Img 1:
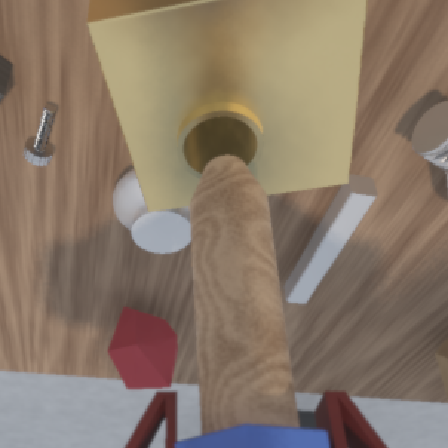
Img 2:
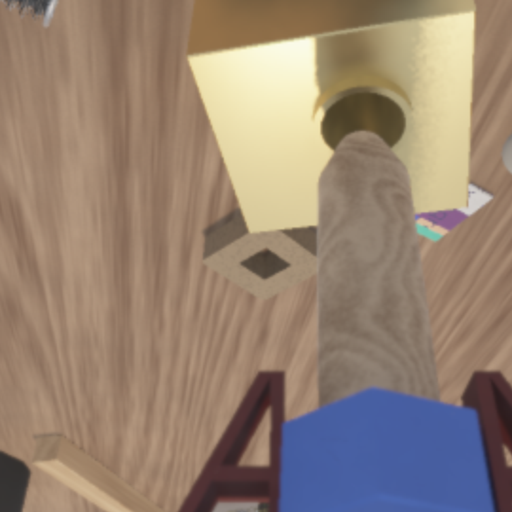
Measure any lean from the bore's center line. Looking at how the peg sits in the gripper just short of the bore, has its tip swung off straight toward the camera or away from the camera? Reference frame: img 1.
Its tip has swung 5° toward the camera.
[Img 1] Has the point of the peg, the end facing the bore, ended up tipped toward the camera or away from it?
Toward the camera
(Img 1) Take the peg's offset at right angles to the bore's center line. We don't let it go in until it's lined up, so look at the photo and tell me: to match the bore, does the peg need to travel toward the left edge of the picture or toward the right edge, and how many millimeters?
Toward the left edge, 1 mm
